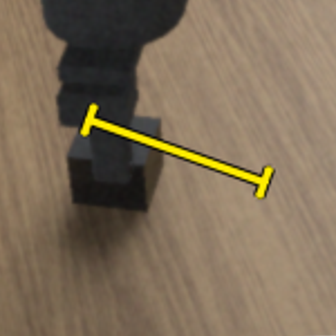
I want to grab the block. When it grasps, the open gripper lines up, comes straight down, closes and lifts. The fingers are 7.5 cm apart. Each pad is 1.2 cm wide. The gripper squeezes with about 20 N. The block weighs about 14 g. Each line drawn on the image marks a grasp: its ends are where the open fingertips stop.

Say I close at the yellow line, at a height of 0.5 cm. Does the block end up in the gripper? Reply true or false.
false
